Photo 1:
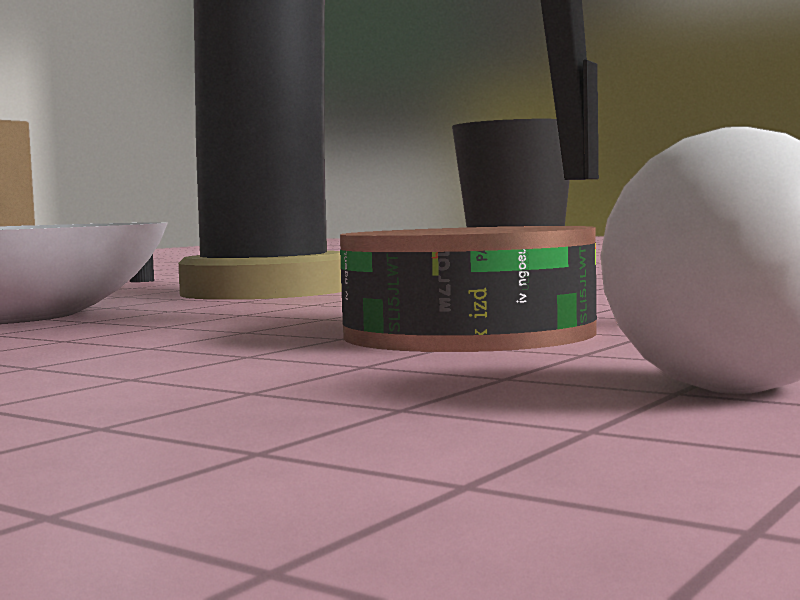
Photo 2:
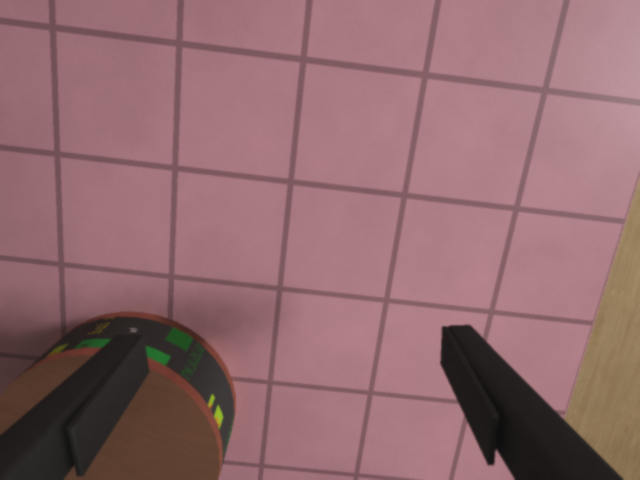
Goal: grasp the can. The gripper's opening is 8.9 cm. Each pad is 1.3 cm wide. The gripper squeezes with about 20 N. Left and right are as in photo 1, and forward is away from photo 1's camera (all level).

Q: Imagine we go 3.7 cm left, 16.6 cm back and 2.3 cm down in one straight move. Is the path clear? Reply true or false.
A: true
